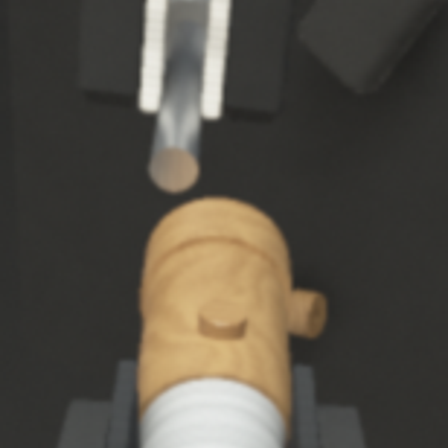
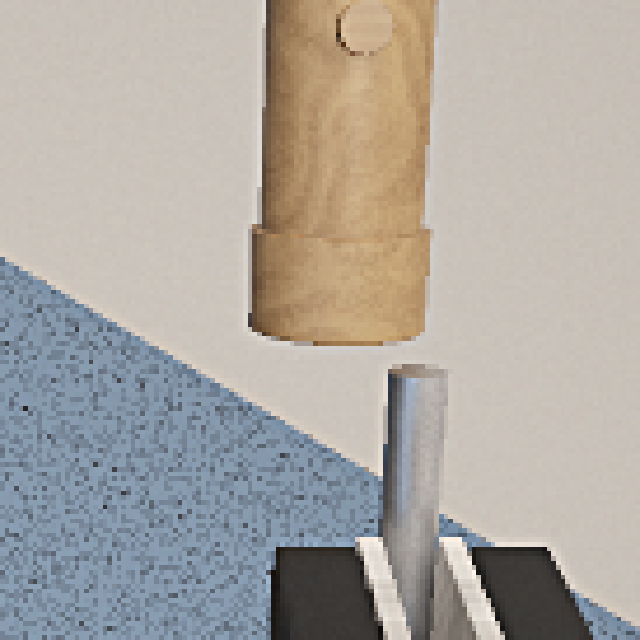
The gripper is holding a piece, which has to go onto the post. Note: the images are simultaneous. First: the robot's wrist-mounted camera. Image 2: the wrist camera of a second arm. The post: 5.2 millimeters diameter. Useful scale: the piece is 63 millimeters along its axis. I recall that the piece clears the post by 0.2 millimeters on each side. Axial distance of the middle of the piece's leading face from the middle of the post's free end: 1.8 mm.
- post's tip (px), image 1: (173, 169)
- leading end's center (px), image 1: (217, 263)
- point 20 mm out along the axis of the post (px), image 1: (164, 252)
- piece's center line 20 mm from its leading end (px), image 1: (215, 356)
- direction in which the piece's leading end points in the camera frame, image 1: [-0.06, -0.58, 0.81]
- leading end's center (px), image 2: (335, 328)
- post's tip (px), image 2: (419, 371)
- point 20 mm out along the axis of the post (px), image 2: (434, 135)
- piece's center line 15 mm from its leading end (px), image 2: (343, 165)
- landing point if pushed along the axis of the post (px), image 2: (334, 347)
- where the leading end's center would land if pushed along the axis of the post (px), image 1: (218, 256)
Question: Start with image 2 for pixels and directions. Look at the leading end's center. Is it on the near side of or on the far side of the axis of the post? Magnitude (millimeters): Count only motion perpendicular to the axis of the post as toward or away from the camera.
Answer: 8.9 mm to the far side
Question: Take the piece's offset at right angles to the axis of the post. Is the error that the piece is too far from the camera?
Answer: Yes
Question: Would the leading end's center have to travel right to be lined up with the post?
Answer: yes
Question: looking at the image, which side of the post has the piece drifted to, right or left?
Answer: left
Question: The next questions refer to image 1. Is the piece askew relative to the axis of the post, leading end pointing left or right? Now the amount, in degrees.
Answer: 0°
